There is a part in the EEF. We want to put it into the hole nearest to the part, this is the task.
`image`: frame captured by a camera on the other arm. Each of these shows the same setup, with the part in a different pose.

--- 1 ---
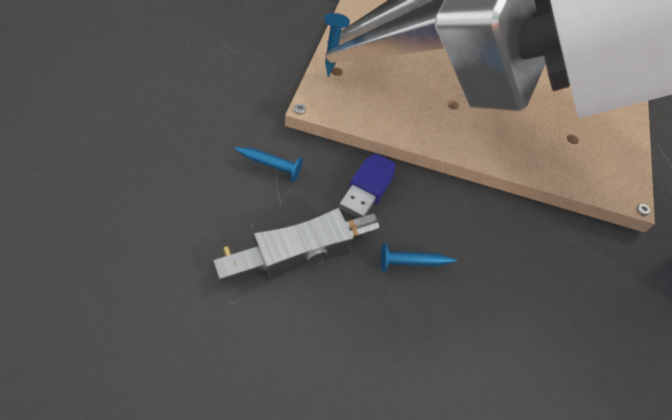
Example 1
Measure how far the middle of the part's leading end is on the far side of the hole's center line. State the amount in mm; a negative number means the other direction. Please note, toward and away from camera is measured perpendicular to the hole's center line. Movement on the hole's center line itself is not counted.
-5.5

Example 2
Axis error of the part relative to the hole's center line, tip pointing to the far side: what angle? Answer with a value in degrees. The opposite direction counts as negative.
-10

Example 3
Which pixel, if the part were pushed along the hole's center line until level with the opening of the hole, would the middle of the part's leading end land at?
[327, 78]

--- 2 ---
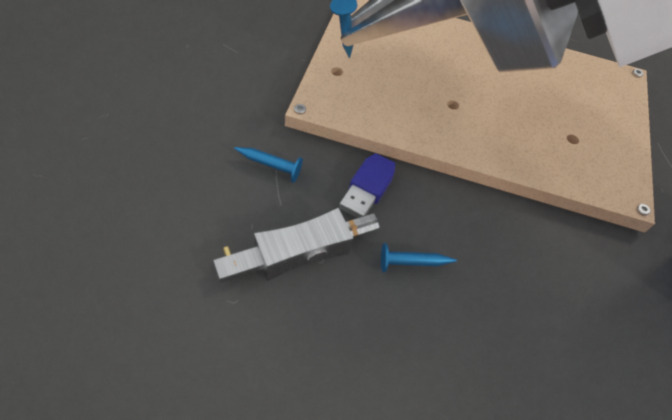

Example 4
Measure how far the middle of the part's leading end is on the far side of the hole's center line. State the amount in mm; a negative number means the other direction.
-3.1

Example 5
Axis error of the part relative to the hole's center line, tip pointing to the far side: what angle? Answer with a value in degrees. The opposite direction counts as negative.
4

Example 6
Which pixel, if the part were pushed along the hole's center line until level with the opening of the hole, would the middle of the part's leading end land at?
[346, 77]

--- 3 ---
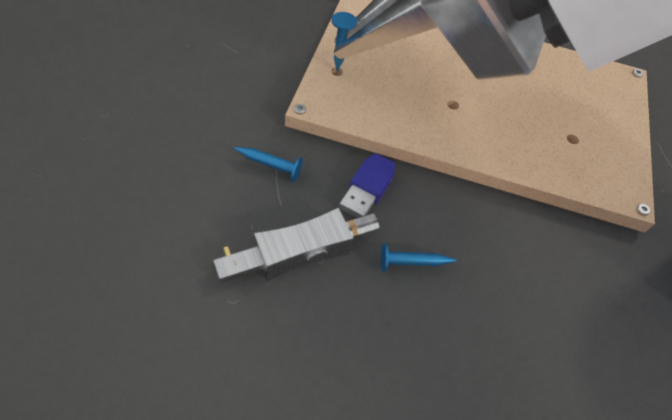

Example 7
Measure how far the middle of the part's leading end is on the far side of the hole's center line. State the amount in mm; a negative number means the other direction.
0.0

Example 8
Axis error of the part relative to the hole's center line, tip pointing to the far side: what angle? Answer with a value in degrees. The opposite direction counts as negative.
0

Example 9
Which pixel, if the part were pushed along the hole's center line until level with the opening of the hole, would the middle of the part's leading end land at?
[337, 71]

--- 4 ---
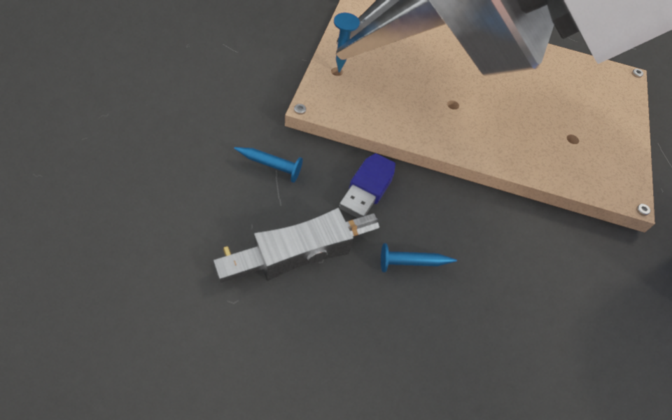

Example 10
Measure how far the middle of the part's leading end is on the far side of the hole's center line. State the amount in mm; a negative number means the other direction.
-1.8

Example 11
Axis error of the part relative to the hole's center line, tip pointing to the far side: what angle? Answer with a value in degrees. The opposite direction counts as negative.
1

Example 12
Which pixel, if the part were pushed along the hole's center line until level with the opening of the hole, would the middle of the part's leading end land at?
[338, 74]

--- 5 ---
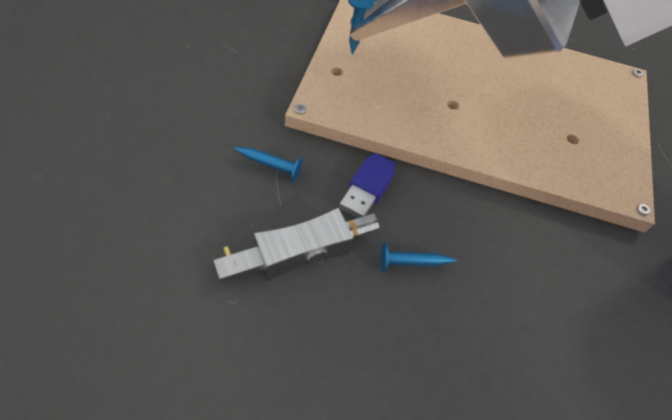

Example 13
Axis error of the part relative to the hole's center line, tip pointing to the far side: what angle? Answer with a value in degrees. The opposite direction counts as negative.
0

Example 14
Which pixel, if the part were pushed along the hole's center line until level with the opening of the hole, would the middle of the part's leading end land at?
[349, 72]

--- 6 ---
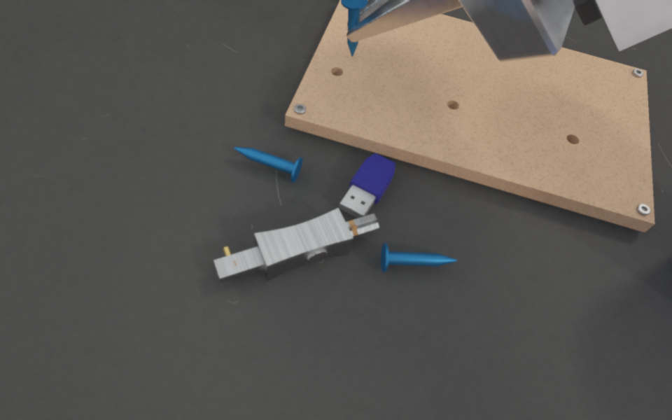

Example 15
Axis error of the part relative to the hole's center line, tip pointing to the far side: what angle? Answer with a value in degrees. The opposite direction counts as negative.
-1

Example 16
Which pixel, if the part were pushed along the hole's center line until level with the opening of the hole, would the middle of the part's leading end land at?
[349, 72]
